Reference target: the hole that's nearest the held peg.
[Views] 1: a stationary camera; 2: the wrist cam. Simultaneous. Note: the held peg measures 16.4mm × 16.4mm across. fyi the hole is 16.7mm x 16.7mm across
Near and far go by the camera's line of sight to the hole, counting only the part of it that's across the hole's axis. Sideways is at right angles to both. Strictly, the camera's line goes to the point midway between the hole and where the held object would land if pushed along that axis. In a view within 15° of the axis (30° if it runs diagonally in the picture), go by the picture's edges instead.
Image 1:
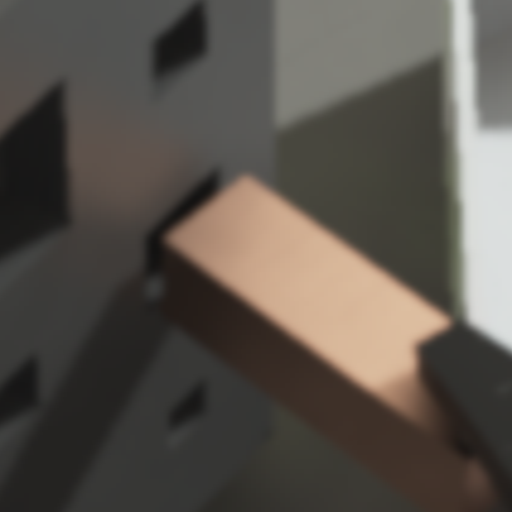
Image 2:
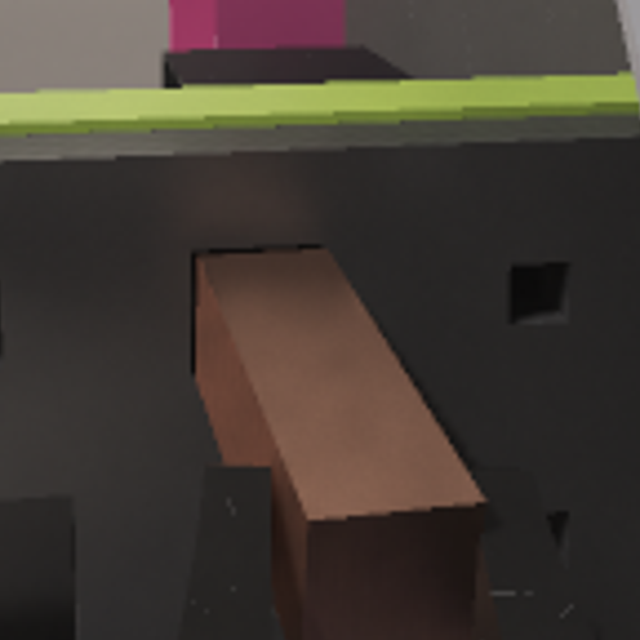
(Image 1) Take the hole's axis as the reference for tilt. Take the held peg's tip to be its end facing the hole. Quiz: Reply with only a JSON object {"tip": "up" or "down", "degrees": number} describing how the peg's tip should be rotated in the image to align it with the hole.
{"tip": "down", "degrees": 6.4}

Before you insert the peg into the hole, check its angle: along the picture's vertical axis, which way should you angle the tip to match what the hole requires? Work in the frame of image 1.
Down
